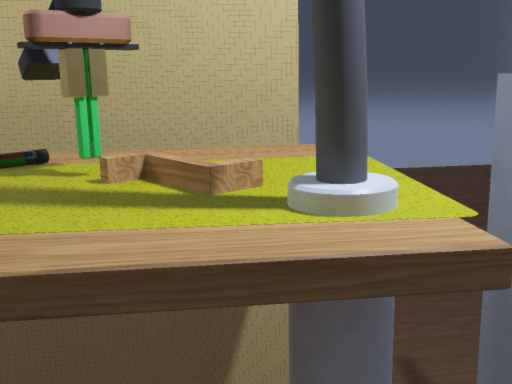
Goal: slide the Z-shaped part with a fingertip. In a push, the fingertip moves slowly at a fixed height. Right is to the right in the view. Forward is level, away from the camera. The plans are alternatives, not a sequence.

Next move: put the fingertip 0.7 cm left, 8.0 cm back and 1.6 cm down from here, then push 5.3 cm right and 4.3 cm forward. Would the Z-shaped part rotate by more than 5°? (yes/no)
yes

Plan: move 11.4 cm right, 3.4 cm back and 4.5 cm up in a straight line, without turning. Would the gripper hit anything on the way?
No.

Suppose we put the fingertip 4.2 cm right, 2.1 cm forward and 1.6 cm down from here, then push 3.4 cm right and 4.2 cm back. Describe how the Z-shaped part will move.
It slides along with almost no turn.

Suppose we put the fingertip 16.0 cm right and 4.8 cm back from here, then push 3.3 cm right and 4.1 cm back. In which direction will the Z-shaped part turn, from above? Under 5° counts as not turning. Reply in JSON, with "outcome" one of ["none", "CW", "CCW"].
{"outcome": "CW"}

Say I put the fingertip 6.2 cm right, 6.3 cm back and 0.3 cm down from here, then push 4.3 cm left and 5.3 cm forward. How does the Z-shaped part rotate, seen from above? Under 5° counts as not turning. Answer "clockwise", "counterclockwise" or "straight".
clockwise

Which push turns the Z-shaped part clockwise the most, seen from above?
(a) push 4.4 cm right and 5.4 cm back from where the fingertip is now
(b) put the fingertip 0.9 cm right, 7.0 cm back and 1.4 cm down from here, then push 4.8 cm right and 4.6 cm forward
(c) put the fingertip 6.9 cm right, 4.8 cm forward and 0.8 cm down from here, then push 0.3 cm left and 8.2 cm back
(b)
